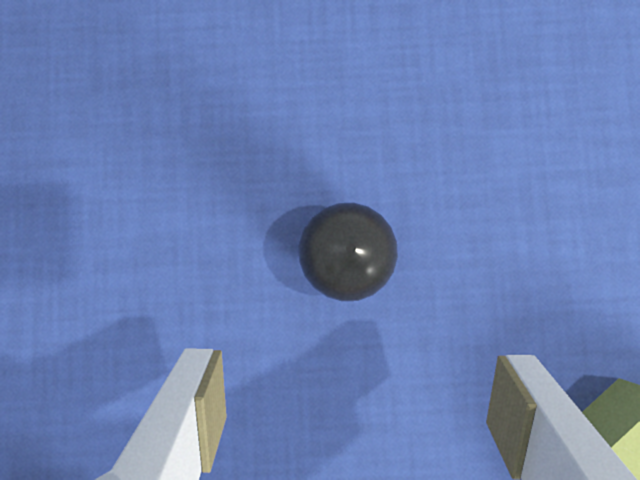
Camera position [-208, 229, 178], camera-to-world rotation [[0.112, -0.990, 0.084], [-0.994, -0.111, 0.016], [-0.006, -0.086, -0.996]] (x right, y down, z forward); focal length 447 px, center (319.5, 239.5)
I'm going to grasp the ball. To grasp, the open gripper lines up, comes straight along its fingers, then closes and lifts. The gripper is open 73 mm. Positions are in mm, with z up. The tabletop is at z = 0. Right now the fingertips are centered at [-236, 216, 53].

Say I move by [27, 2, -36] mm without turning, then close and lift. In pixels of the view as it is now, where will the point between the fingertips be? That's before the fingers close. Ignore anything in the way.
[352, 284]

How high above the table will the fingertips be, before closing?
16 mm

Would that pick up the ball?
Yes.

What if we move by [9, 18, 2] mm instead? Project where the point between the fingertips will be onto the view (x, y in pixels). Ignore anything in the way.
[295, 345]

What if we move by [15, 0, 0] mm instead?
[363, 330]

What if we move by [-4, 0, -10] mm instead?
[353, 393]

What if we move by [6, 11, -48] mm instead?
[320, 335]

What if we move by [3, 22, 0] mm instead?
[279, 367]

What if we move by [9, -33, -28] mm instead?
[452, 350]

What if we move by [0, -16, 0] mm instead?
[417, 393]

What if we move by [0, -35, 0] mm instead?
[486, 401]
